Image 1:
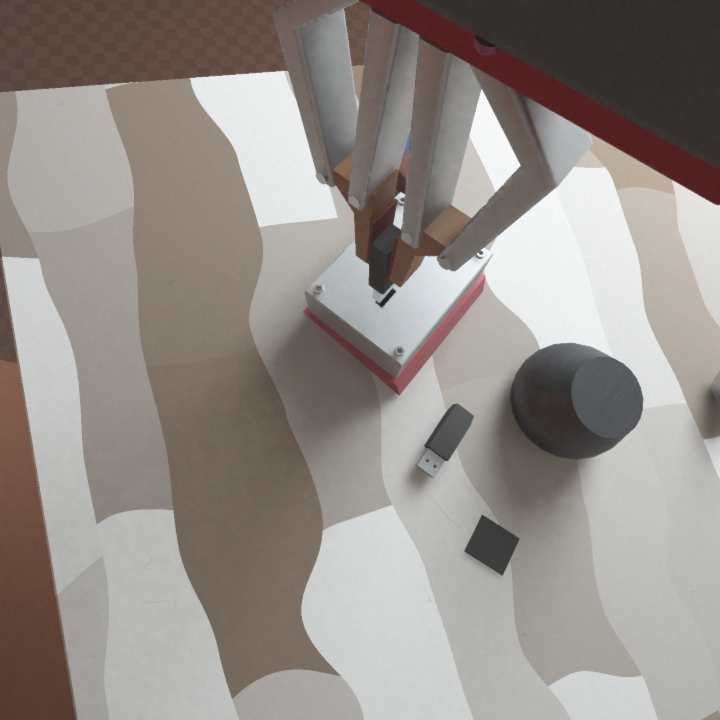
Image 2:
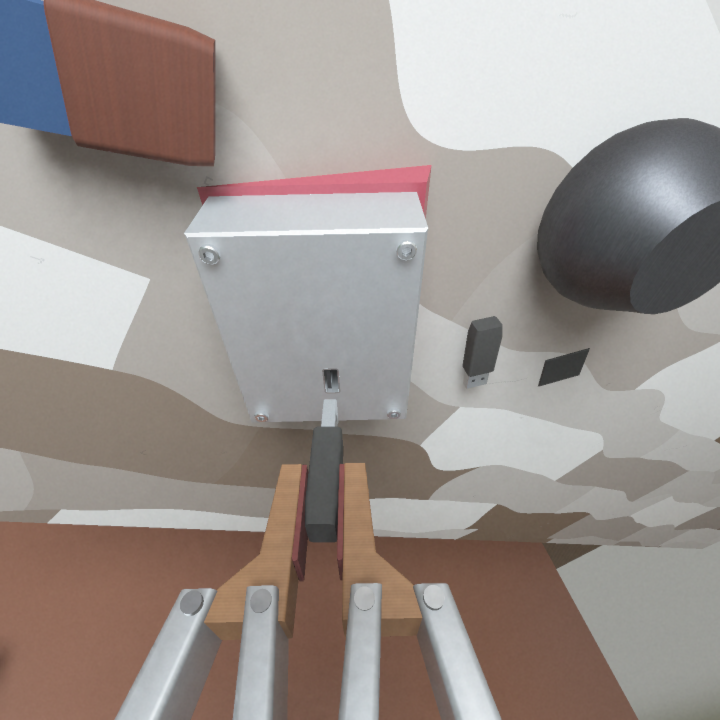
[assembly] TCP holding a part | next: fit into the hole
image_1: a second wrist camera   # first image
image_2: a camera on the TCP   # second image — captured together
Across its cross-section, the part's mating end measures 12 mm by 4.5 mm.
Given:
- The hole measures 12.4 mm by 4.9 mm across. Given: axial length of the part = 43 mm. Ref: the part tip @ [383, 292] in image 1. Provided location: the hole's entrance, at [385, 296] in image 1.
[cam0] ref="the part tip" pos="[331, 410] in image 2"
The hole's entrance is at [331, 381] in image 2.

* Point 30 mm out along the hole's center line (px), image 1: [391, 266]
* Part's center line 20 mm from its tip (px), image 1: [385, 270]
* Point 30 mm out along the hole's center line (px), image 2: [328, 452]
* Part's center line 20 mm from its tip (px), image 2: [327, 459]
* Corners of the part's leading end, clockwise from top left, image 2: [323, 399], [336, 399], [338, 420], [326, 420]
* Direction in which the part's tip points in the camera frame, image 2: [0.01, -0.70, 0.72]
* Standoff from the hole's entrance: 11 mm
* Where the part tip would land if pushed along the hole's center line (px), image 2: [332, 387]
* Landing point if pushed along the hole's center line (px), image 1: [381, 301]

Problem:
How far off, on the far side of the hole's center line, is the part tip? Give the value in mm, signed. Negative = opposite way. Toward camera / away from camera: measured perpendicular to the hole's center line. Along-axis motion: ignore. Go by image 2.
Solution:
3

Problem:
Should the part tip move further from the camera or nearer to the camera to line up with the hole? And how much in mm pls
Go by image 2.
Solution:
3 mm nearer

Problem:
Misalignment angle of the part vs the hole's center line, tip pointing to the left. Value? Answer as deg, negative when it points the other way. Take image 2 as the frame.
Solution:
-1
